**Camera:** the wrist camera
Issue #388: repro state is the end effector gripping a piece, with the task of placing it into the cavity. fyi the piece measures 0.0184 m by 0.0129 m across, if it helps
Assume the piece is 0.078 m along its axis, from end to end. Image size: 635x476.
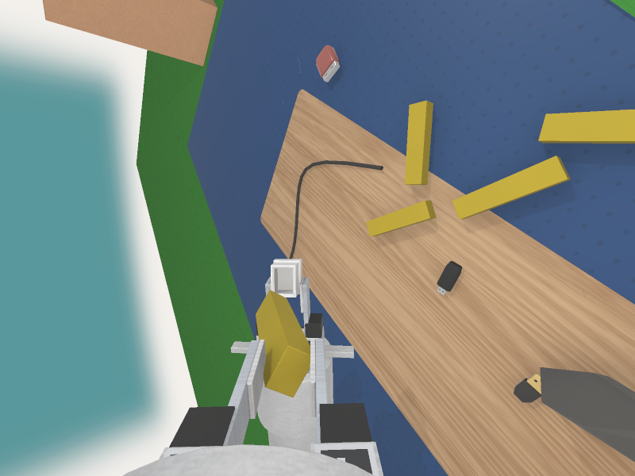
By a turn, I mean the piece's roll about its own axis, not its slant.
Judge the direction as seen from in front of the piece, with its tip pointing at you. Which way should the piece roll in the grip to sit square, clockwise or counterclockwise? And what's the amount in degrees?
Clockwise, 31.6°
